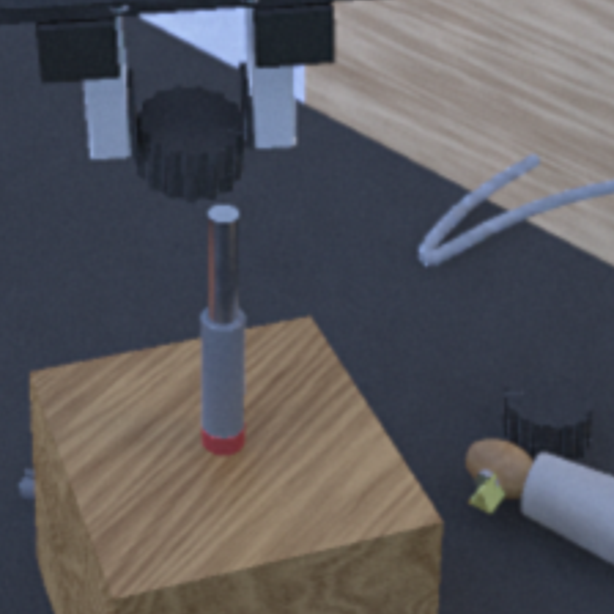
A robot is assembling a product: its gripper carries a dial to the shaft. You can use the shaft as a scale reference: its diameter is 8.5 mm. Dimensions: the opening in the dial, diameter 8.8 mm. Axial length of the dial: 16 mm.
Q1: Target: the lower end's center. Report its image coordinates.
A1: (188, 165)
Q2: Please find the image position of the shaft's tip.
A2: (223, 213)
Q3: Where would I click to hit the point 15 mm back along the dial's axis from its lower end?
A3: (191, 123)
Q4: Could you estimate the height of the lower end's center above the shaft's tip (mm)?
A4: 12.2 mm
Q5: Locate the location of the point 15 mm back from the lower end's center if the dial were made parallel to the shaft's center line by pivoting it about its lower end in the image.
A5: (187, 118)
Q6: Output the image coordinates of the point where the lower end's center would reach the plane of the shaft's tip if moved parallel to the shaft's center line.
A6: (188, 202)
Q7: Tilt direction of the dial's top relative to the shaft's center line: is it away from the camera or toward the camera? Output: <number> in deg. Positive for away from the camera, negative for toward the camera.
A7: -8.1
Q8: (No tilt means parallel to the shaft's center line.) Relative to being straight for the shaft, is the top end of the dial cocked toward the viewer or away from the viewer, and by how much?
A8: Toward the viewer, 8.1°
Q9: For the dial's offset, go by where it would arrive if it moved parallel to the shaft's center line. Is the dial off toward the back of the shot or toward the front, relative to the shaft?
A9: Toward the back
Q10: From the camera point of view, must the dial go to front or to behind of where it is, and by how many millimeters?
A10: To front, 5.1 mm
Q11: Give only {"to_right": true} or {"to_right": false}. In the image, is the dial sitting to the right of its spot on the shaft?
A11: {"to_right": false}
